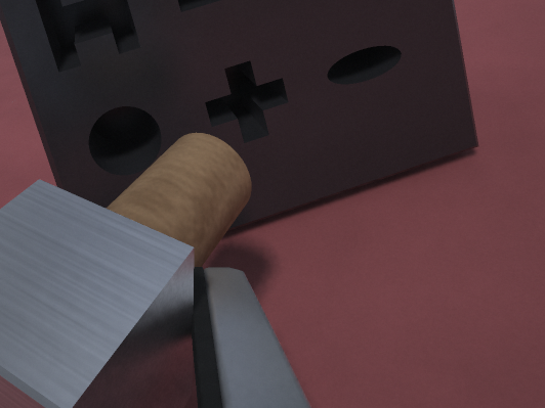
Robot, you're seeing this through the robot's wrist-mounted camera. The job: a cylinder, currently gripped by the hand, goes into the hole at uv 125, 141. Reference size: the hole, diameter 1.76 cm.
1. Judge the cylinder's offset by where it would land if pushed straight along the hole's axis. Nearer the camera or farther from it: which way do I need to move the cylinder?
Farther from it.

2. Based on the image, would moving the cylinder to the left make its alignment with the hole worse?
No

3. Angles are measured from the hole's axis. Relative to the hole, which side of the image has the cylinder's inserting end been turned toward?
Right
